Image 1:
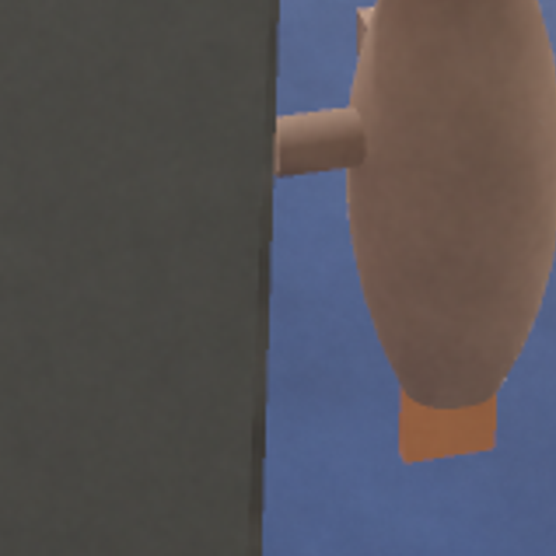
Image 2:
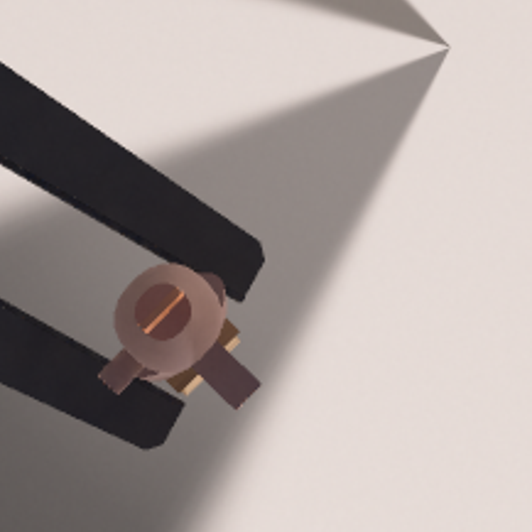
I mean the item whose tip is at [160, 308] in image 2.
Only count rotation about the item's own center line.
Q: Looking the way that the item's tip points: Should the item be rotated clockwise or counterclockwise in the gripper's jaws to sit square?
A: Clockwise
